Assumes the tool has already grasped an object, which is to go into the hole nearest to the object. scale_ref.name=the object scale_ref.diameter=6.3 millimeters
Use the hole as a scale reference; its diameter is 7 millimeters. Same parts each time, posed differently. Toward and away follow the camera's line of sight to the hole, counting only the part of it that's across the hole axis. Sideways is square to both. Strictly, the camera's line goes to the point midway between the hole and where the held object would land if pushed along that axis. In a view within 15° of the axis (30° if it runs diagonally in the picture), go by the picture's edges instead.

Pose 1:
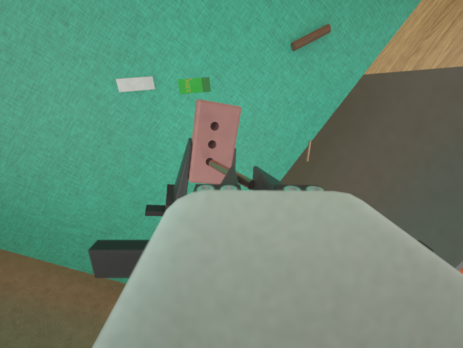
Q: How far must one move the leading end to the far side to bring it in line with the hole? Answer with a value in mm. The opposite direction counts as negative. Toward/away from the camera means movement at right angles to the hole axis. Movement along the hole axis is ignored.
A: 0.7
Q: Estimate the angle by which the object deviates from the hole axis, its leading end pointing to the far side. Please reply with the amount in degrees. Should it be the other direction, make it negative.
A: -9

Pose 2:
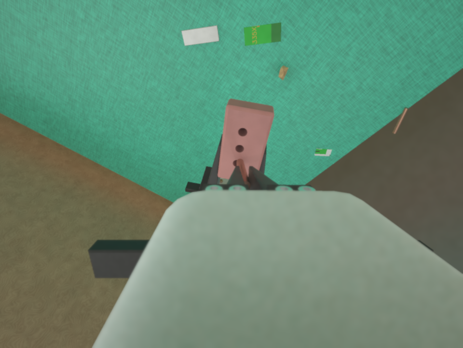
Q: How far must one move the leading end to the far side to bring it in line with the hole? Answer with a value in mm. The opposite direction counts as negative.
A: 3.4
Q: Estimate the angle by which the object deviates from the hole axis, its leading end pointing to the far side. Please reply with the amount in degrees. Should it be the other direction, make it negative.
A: 19
